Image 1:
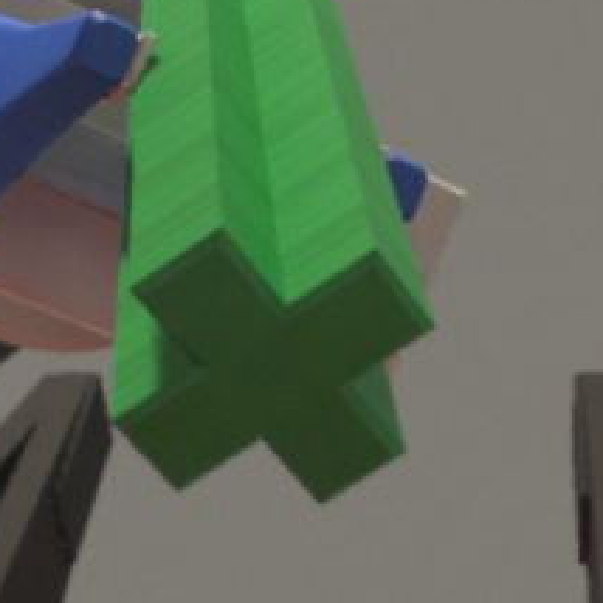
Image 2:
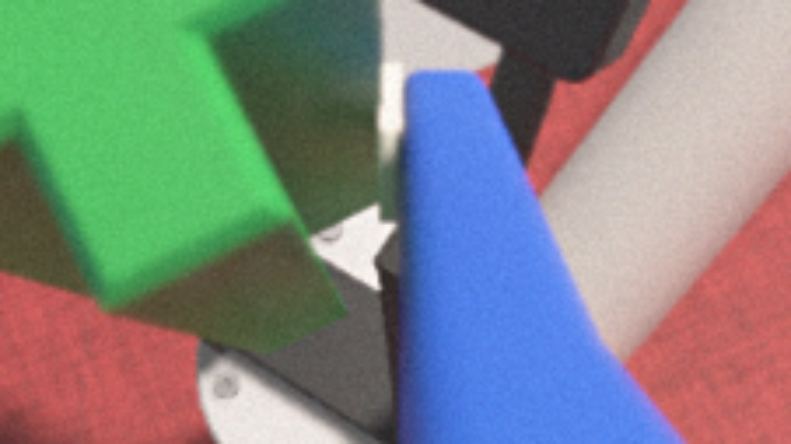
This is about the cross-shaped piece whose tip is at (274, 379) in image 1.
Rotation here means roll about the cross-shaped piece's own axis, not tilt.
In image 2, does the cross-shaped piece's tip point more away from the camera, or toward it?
away
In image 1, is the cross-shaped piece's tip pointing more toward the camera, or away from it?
toward
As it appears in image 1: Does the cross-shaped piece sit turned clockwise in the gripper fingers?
yes
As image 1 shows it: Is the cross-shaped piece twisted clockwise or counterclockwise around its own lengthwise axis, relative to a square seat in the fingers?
clockwise
